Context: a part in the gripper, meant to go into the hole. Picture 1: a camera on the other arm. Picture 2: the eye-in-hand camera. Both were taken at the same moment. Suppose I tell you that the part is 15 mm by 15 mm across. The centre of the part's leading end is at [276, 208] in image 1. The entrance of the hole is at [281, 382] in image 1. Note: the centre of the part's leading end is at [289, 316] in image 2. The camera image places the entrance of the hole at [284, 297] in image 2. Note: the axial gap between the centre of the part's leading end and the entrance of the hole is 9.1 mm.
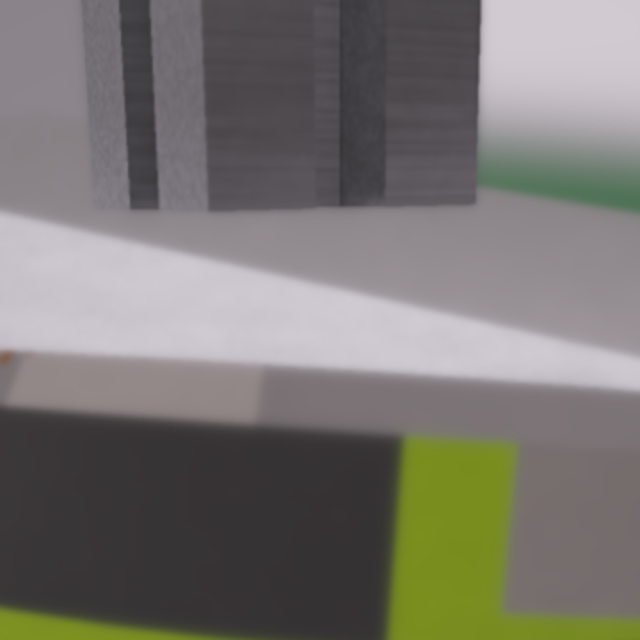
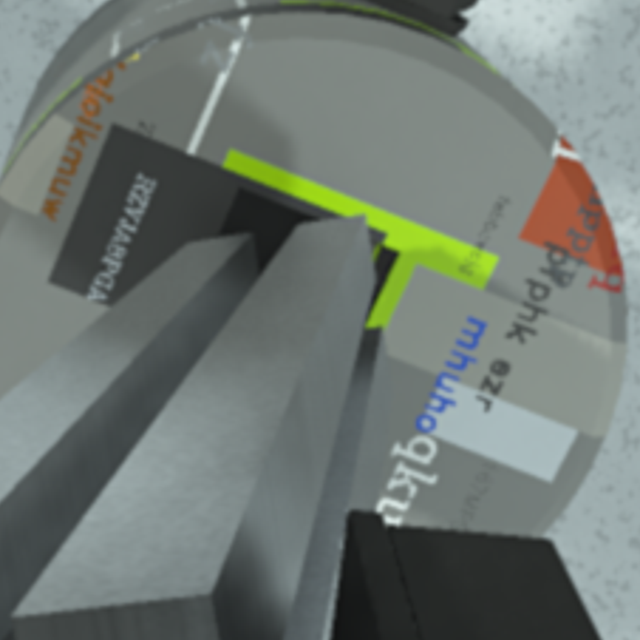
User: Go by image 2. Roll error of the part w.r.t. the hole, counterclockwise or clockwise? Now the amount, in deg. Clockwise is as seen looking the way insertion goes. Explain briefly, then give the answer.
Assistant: Across its tip, its midline runs from [202, 329] to [379, 302]
Matched to the hole, that would run from [208, 280] to [372, 352]
So it's rolled about 33° counterclockwise
=> 33° counterclockwise
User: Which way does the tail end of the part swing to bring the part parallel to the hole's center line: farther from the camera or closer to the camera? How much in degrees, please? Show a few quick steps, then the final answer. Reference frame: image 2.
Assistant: Tip at [289, 316]
50 mm back along its center line: [224, 440]
If it were straight, that would be at [345, 556]
The difference has a component of 132.8 px closer to the camera
At about 15.82 px/mm, that's 132.8 / 15.82 = 8.4 mm
Its tail end leans asin(8.4 / 50) = 10° that way, so its tip points farther from the camera
=> 10° farther
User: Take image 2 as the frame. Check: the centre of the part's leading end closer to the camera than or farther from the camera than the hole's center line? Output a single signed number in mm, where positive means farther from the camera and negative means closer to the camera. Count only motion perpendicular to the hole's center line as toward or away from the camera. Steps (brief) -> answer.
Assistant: Image 2: tip at [289, 316], hole at [284, 297]
Image 1: tip at [276, 208], hole at [281, 382]
Let g be the gap along the axis, d the offset away from image 2's camera, and s the offset to the right in image 2
s ≈ 0.1 mm
In image 2 it looks 1.6 mm out along the axis: 0.28 g + 0.96 d = 1.6
In image 1 it looks 9.1 mm out along the axis: 1.0 g - 0.01 d - 0.02 s = 9.1
Solving: g = 9.1 mm, d = -1.0 mm
=> -1.0
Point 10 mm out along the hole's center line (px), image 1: [293, 193]
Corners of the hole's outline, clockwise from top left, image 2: [239, 186], [401, 251], [327, 405], [170, 342]
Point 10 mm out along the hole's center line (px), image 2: [291, 330]
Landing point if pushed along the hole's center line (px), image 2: [283, 287]
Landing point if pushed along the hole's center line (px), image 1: [264, 380]
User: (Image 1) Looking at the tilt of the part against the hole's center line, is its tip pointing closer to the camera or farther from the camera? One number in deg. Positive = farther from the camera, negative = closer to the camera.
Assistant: 10
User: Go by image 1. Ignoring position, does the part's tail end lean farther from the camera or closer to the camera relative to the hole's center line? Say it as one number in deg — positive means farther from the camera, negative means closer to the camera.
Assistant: -10
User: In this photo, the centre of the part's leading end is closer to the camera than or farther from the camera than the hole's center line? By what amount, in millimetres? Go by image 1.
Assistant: 0.4 mm closer
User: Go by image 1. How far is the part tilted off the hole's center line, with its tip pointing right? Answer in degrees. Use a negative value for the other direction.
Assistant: 5
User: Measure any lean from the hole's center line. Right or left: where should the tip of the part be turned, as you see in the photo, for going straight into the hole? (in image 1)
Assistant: left
